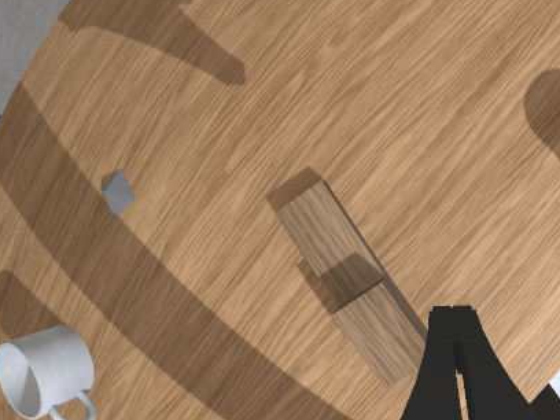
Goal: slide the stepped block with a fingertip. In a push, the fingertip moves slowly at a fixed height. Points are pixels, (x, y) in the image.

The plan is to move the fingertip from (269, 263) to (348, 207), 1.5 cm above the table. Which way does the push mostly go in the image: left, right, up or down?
right

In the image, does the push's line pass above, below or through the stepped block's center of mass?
Above it

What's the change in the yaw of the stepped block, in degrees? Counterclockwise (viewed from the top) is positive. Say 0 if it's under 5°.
-33
